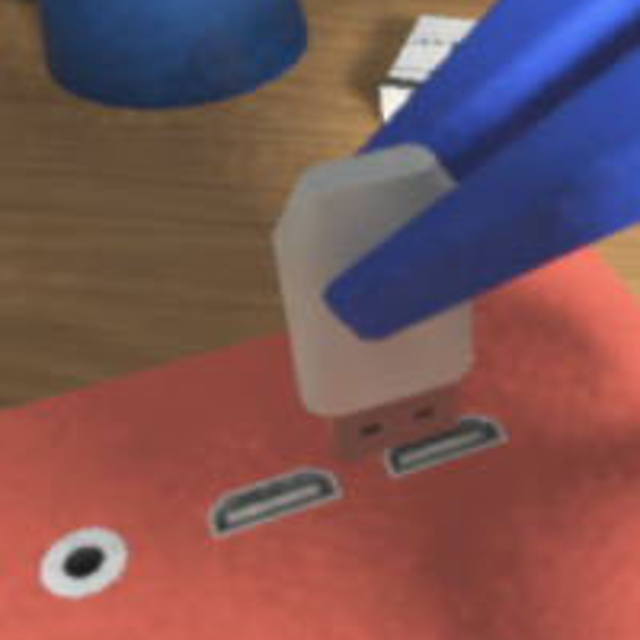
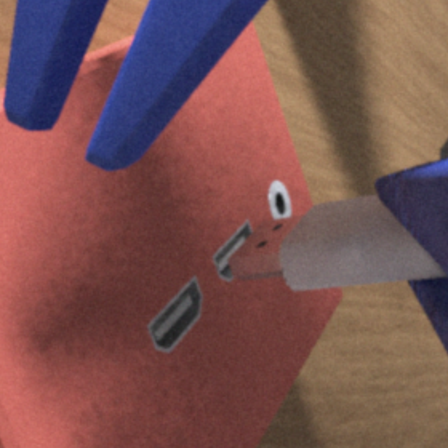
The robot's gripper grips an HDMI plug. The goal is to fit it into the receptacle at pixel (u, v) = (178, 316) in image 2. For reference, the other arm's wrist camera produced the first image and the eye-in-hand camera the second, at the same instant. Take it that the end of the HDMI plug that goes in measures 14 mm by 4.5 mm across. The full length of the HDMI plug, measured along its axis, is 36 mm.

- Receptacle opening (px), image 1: [442, 442]
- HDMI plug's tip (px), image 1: [393, 433]
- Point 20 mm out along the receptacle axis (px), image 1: [436, 325]
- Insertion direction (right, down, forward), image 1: [-0.01, 0.74, 0.67]
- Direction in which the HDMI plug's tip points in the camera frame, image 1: [-0.01, 0.74, 0.67]
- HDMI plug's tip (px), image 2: [249, 252]
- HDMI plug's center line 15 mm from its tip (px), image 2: [341, 240]
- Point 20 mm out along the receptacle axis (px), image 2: [297, 306]
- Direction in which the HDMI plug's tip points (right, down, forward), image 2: [-0.83, 0.22, 0.52]
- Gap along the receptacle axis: 11 mm
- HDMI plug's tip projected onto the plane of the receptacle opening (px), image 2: [190, 260]
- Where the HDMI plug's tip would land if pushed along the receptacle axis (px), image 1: [398, 493]

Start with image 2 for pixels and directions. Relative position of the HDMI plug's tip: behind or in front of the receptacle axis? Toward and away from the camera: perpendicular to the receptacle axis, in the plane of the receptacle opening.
Behind

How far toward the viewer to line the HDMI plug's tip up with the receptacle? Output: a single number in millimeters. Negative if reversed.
5

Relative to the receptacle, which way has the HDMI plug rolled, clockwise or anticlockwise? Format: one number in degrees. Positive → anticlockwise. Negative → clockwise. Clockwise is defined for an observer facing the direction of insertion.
-1

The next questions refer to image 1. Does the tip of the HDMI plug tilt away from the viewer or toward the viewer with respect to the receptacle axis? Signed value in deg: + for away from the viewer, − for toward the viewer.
0

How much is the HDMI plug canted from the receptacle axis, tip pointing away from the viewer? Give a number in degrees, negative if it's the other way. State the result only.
0
